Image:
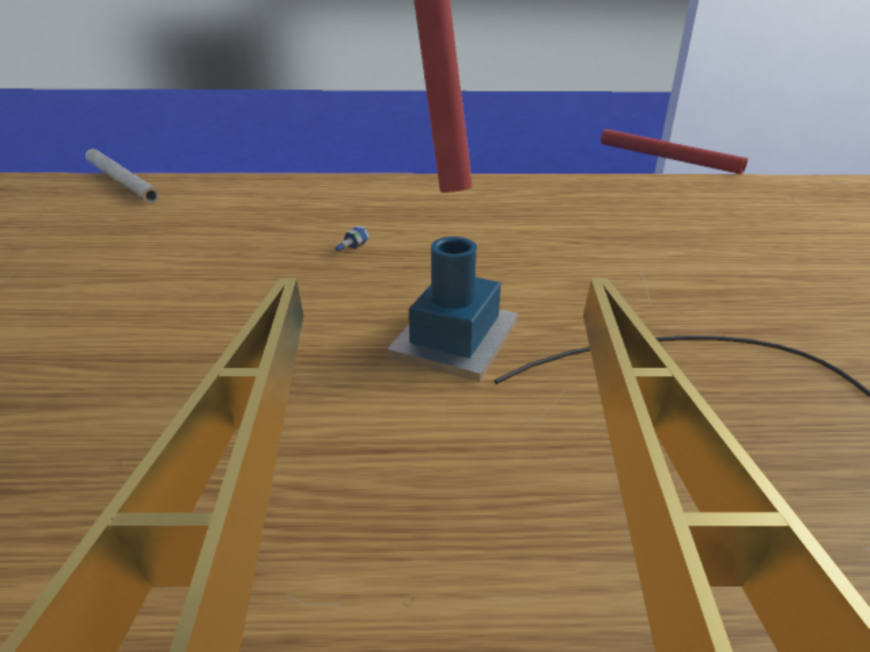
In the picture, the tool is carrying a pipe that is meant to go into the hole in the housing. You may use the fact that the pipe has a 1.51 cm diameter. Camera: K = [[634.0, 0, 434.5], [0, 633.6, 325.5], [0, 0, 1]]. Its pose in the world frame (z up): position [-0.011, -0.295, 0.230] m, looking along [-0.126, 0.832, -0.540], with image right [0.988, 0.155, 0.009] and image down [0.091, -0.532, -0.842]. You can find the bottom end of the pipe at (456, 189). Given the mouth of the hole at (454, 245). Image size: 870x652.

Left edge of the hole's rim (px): (437, 245)
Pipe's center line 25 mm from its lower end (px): (448, 132)
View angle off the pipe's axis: 83°
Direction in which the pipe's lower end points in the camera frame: [0.14, 0.94, 0.32]
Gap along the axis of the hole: 28.7 mm
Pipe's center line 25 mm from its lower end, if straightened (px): (457, 134)
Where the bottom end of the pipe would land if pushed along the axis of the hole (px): (454, 246)
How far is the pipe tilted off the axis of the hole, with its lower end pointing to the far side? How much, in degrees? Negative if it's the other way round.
-13
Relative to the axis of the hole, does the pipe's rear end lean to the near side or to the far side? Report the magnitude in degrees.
13° to the far side
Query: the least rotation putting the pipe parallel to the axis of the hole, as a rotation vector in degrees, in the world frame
[12, 11, 0]
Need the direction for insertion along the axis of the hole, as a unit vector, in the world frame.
[0.00, 0.00, -1.00]
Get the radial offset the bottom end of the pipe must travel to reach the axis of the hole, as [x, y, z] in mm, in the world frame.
[-0.4, 0.7, 0.0]
